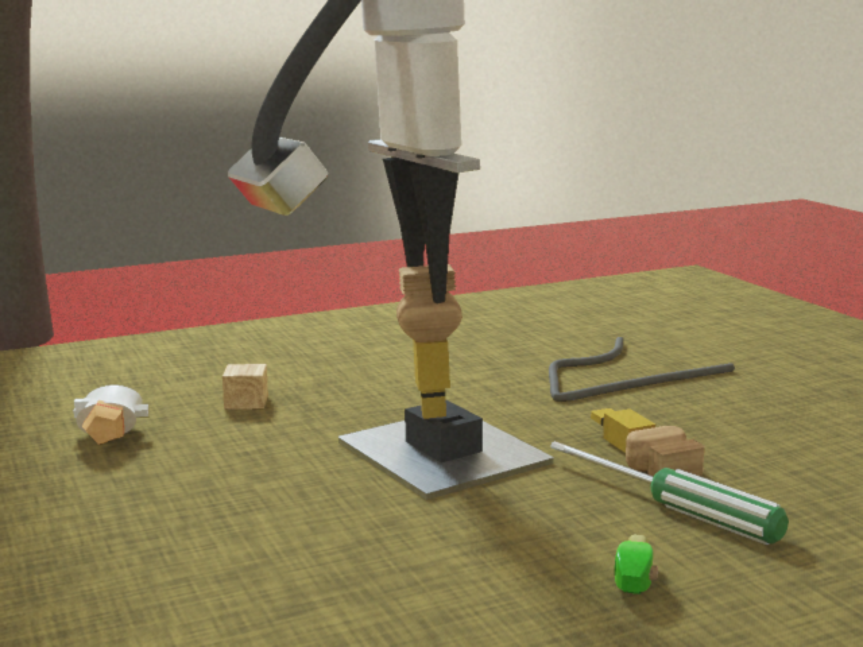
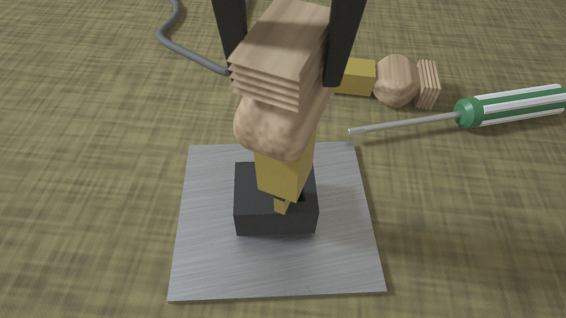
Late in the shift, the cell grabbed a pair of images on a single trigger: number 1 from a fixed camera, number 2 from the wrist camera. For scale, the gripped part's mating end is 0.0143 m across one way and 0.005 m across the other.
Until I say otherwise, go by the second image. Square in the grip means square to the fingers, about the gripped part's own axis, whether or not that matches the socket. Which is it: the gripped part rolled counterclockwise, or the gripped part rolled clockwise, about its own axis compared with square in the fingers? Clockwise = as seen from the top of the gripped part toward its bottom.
clockwise

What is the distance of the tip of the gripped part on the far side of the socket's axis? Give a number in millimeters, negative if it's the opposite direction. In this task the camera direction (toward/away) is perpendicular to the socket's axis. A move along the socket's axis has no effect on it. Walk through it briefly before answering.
The second image: bottom at [285, 200], socket at [297, 187]
The first image: bottom at [434, 416], socket at [451, 419]
Let g be the gap along the axis, d the offset away from the second image's camera, and s the offset to the right in the second image
s ≈ -5.5 mm
In the second image it looks -6.8 mm out along the axis: 0.55 g + 0.84 d + 0.02 s = -6.8
In the first image it looks 1.8 mm out along the axis: 0.93 g + 0.16 d - 0.32 s = 1.8
Solving: g = 1.6 mm, d = -9.0 mm
Answer: -9.0

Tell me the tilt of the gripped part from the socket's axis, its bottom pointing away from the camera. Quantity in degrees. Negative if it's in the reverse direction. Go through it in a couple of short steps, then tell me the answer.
Bottom at [285, 200]
50 mm back along its center line: [286, 132]
If it were straight, that would be at [289, 128]
The difference has a component of 4.4 px toward the camera
At about 2.09 px/mm, that's 4.4 / 2.09 = 2.1 mm
Its top leans asin(2.1 / 50) = 2° that way, so its bottom points away from the camera
Answer: +2

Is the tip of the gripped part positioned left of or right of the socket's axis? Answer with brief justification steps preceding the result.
Bottom at [285, 200], socket at [297, 187]
Gap along the axis ≈ 1.6 mm
Pushed straight in, it lands at [285, 202]
Its miss has a component of 11.4 px left
Scale that way ≈ 2.08 px/mm
Offset = 11.4 / 2.08 = 5.5 mm
Answer: left

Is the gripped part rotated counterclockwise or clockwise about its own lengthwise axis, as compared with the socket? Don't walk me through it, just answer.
clockwise

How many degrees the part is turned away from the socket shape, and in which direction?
26° clockwise

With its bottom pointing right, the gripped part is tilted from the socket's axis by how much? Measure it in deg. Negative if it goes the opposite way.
+1

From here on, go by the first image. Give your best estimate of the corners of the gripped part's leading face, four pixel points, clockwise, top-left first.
[422, 415], [444, 413], [446, 416], [423, 418]

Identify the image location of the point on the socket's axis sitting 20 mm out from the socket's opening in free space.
[451, 388]

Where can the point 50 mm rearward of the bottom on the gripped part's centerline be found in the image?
[430, 337]

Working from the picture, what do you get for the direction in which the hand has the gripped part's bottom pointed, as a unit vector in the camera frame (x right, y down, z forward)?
[0.05, 0.96, 0.29]

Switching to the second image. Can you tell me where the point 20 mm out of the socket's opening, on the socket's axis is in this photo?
[300, 163]

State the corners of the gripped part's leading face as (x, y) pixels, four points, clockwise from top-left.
[286, 187], [295, 191], [284, 214], [274, 211]

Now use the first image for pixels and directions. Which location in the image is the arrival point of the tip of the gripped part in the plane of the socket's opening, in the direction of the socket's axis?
[434, 418]
